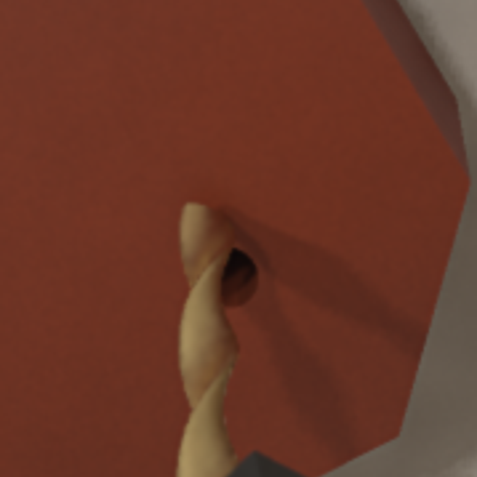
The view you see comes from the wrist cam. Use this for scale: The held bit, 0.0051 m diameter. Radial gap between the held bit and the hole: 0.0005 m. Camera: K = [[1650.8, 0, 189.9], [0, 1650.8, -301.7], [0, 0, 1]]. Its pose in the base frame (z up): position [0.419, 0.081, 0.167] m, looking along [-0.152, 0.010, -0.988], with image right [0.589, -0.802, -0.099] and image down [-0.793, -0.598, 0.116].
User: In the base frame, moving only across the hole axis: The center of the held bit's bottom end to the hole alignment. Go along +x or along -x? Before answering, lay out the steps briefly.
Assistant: Move right ≈ 2.7 mm, along [0.44, -0.90, 0.00]
Move farther from the camera ≈ 6.1 mm, along [-0.90, -0.44, 0.00]
x: 2.7 × 0.44 + 6.1 × -0.9 = -4.3 mm
Final answer: -x

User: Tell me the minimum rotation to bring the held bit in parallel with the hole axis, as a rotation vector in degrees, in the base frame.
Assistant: [-15, 12, 0]

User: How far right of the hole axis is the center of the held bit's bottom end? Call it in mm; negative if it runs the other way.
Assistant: -2.7

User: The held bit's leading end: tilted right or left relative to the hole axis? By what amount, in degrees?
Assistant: Left, 8 degrees

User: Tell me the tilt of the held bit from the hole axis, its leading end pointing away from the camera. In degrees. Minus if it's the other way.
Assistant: -17

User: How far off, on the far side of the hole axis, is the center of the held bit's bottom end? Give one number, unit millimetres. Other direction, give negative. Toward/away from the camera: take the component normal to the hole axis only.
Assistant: -6.1

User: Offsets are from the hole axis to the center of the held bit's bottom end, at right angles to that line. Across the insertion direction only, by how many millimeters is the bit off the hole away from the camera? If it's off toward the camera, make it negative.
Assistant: -6.1 mm

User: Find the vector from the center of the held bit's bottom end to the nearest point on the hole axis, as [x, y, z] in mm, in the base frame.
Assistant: [-4.3, -5.2, 0.0]
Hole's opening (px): (226, 277)
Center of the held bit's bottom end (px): (207, 217)
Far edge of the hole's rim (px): (220, 307)
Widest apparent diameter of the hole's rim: 65 px
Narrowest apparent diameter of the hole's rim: 61 px
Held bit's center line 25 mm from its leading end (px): (210, 445)
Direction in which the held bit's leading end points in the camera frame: [0.00, -0.43, 0.90]
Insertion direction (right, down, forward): [0.10, -0.12, 0.99]
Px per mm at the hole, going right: 10.8
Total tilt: 19 degrees
